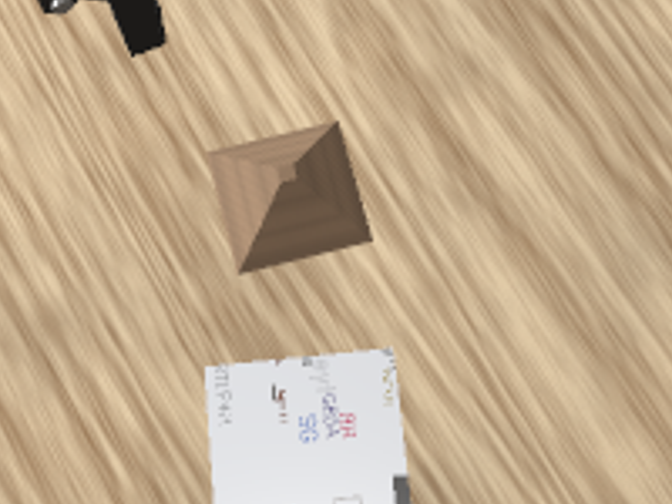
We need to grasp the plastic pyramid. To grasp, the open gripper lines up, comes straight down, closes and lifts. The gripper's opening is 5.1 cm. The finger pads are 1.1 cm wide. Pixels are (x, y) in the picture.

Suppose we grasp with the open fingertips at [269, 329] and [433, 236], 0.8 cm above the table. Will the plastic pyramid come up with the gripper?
No
